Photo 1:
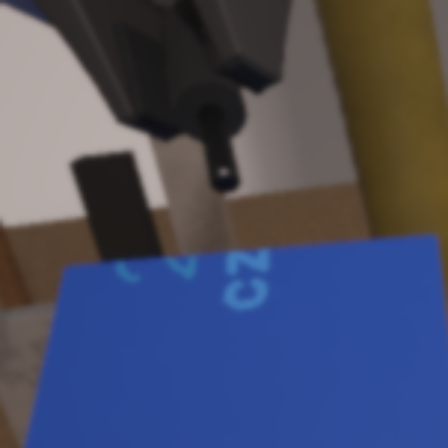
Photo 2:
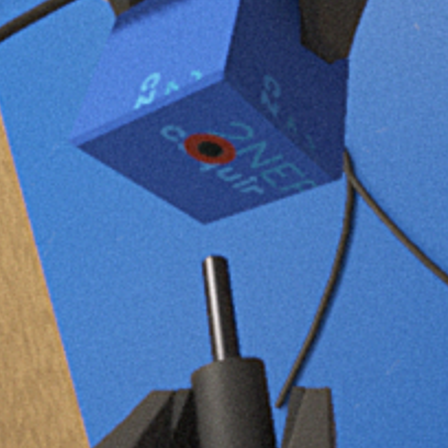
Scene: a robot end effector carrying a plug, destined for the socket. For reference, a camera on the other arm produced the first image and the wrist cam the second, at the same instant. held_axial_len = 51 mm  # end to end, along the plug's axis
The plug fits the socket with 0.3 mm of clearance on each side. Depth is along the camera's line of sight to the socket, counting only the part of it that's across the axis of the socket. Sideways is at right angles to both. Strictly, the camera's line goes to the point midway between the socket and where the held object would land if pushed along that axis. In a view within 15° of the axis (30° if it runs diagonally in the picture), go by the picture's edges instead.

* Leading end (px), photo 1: (225, 184)
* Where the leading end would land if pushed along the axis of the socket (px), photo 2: (236, 145)
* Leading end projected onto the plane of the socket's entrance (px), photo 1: (214, 327)
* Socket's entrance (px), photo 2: (210, 149)
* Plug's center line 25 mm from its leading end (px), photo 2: (234, 420)
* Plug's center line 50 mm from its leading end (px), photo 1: (191, 18)

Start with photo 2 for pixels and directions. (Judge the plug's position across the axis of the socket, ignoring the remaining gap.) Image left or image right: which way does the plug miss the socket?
Image right

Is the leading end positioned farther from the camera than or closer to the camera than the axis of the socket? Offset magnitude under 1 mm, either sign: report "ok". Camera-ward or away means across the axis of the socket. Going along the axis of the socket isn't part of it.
Closer

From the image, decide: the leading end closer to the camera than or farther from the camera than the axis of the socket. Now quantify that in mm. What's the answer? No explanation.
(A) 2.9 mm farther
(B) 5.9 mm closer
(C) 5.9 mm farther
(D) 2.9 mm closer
D
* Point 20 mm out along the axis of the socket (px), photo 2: (188, 247)
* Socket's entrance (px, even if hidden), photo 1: (255, 317)
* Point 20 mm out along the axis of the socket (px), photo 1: (261, 190)
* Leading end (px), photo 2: (214, 259)
